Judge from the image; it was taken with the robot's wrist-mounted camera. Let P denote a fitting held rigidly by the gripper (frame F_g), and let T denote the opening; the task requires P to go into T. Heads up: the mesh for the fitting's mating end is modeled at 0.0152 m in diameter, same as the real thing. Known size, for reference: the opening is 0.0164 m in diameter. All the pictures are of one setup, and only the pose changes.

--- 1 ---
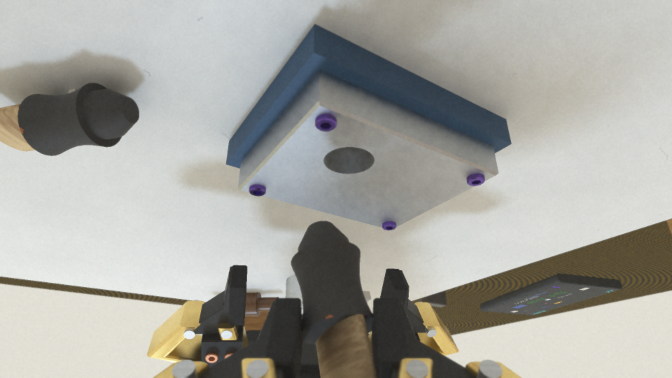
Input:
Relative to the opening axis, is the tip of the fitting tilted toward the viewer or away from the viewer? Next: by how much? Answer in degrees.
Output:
away, 10°
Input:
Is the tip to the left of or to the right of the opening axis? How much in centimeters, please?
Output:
left, 0.88 cm
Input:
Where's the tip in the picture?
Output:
(320, 228)

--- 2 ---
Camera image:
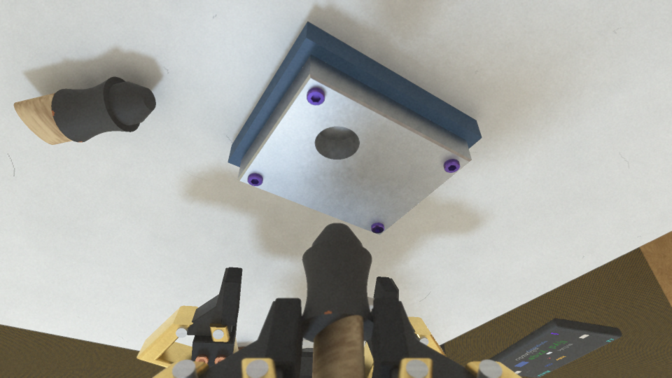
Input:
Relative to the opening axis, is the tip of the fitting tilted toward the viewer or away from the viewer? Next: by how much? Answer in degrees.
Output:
0°
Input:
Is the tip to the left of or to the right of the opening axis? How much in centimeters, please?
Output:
0.00 cm
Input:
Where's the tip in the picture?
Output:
(337, 230)

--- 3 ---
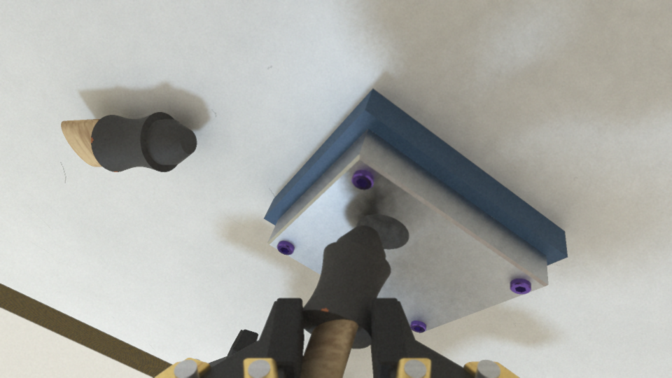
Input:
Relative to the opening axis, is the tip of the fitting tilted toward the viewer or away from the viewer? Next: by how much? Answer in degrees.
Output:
toward, 3°
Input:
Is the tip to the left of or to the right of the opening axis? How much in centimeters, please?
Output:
left, 0.45 cm
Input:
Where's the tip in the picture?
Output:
(366, 233)
